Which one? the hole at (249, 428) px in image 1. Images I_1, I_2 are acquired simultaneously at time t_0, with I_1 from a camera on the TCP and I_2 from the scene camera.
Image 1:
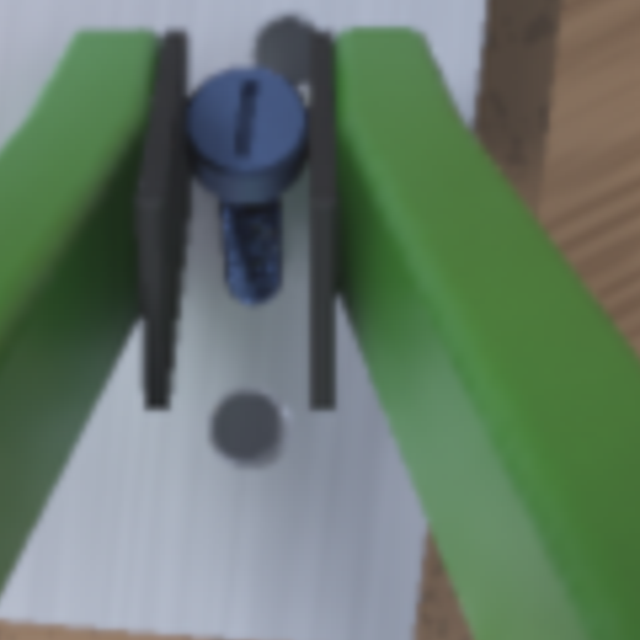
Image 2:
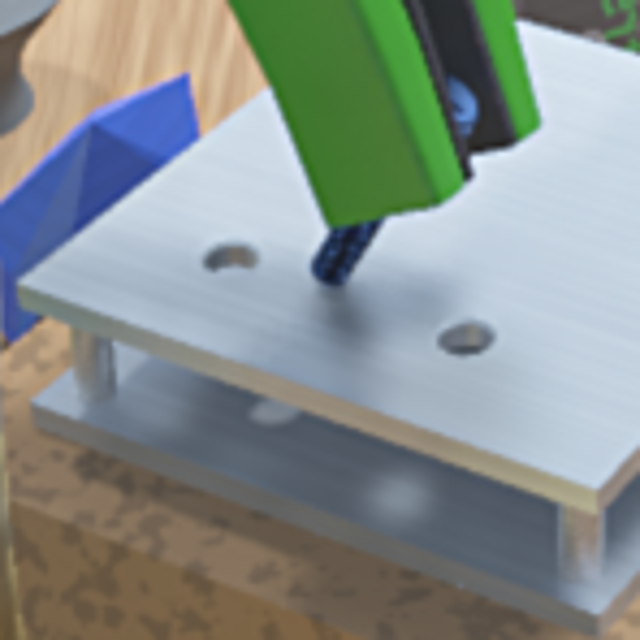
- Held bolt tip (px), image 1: (254, 280)
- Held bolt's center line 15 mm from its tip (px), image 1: (250, 200)
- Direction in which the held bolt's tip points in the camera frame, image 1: [0.00, 0.46, 0.89]
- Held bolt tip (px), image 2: (326, 274)
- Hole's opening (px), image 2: (230, 257)
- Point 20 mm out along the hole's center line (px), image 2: (219, 110)
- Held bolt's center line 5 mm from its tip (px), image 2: (346, 243)
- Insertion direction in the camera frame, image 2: [0.01, 0.88, 0.48]
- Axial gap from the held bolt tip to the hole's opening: 1.2 mm
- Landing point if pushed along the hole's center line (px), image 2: (327, 282)
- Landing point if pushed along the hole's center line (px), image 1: (251, 279)
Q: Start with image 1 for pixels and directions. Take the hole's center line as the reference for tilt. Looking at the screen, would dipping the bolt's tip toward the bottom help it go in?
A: No
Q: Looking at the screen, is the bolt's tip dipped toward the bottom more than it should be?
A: Yes
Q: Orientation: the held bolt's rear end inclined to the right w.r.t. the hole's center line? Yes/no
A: No
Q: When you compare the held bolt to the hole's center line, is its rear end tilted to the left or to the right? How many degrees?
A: 9° left
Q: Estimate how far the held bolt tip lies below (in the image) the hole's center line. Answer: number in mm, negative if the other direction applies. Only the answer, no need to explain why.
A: -12.7
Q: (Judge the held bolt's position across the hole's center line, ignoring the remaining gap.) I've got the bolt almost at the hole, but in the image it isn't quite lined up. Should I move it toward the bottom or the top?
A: bottom
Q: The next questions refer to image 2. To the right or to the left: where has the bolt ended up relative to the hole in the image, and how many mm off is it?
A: To the right, 10.8 mm
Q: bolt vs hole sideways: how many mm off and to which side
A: 10.8 mm, right
